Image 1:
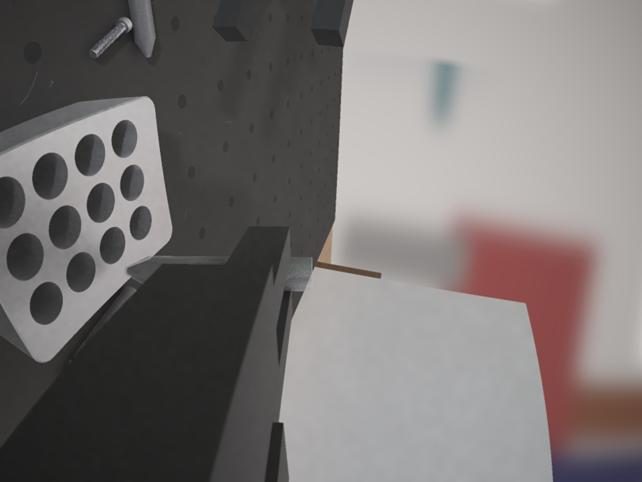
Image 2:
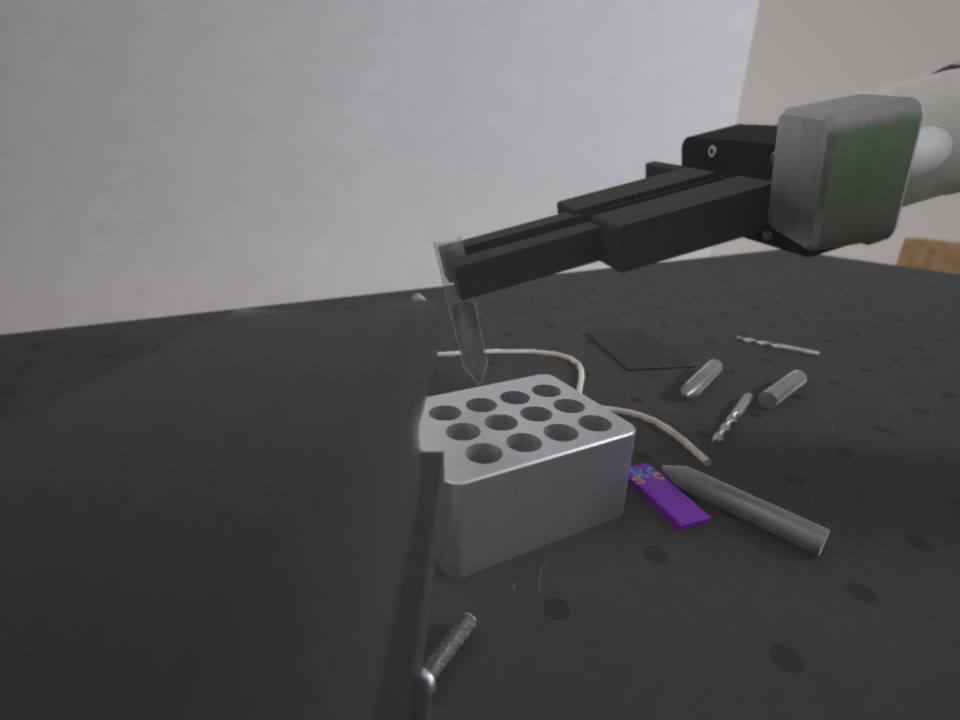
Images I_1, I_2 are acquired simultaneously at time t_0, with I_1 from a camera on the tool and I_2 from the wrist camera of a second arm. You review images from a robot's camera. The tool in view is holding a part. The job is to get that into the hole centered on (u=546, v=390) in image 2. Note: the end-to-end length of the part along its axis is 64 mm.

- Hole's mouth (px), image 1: (46, 303)
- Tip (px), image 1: (126, 270)
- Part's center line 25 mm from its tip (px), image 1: (192, 272)
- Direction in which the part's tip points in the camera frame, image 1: [-1.00, 0.00, 0.00]
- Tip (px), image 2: (479, 382)
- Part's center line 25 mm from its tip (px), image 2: (468, 331)
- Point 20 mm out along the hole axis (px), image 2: (549, 348)
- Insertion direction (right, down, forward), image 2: [-0.02, 0.93, 0.37]
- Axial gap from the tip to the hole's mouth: 7 mm
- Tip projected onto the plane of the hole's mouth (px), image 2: (479, 396)
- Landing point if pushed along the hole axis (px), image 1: (113, 266)
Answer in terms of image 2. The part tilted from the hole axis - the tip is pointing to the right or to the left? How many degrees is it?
11° right
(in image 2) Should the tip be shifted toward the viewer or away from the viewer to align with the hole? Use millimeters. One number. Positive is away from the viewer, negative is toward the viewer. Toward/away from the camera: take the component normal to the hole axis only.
10
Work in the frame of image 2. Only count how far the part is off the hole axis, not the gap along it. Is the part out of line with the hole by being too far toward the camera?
Yes
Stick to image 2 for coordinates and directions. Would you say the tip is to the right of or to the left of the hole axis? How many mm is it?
29 mm left
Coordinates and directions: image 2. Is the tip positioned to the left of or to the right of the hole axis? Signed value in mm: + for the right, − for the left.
-29
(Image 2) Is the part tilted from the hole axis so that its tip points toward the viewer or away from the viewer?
Away
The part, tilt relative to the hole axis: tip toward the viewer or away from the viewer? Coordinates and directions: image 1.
Toward
